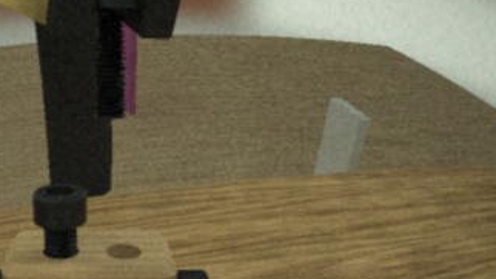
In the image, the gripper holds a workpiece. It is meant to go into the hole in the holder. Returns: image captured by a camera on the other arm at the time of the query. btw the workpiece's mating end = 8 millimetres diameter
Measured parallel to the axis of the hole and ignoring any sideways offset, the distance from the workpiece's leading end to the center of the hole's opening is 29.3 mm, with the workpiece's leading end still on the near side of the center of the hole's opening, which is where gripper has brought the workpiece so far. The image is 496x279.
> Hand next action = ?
Shift the workpiece 3.9 mm right and 15.0 mm towards the camera. Then push it straight in.

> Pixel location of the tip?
[109, 116]

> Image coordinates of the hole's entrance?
[123, 251]

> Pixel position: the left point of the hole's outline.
[105, 250]

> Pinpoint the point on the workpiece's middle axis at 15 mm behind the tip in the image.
[110, 56]

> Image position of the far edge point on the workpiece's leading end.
[109, 114]

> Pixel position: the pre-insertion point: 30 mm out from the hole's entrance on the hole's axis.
[126, 125]

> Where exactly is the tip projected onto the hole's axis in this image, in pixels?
[126, 128]

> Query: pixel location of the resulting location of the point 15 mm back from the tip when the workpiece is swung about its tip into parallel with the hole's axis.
[110, 56]

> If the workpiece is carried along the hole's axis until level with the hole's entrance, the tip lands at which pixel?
[108, 227]

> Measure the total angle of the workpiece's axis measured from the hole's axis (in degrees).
0
